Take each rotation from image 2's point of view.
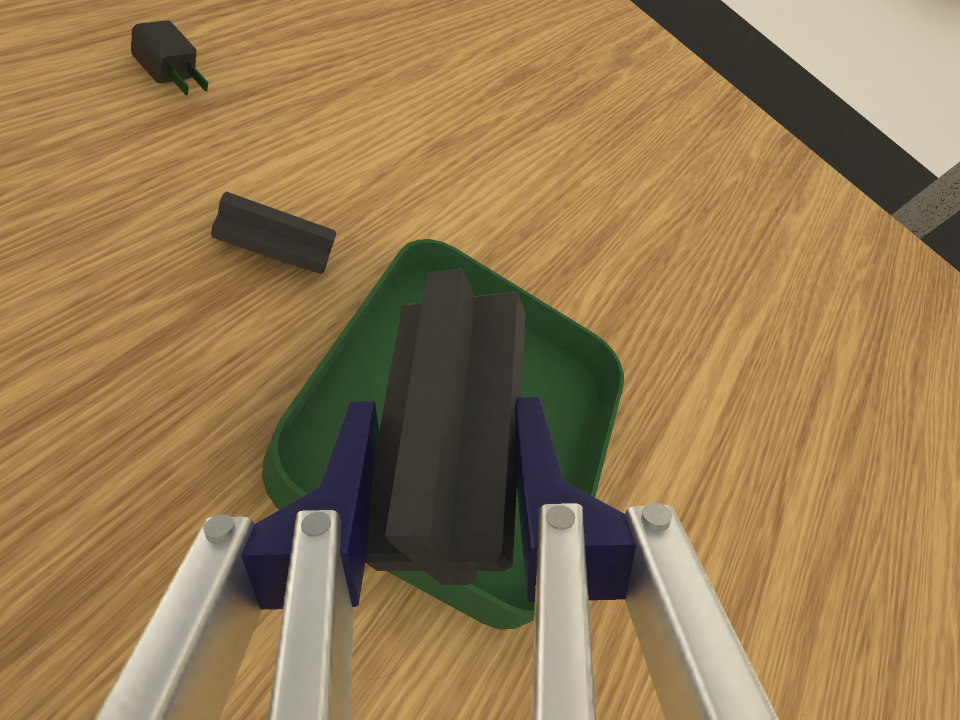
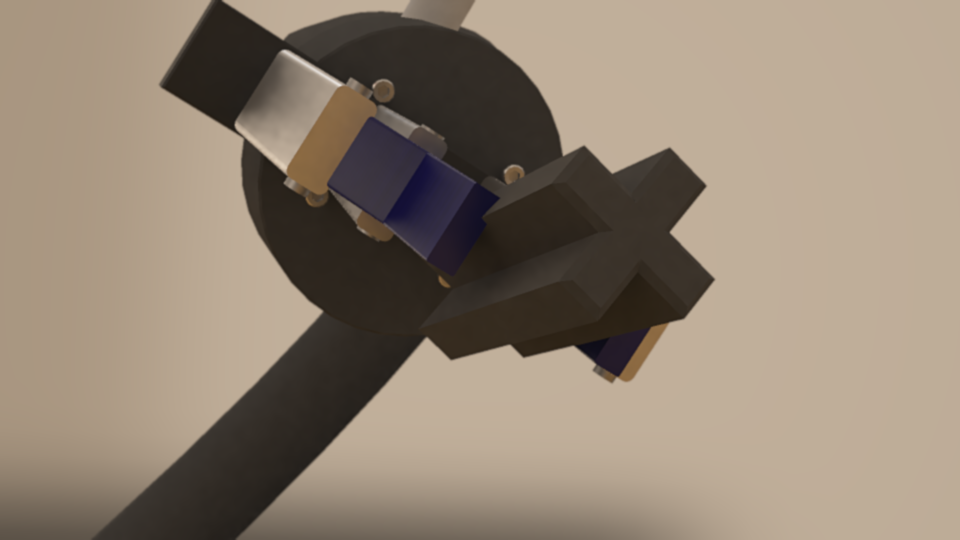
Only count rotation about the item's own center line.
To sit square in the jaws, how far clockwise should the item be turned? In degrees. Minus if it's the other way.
-15.6
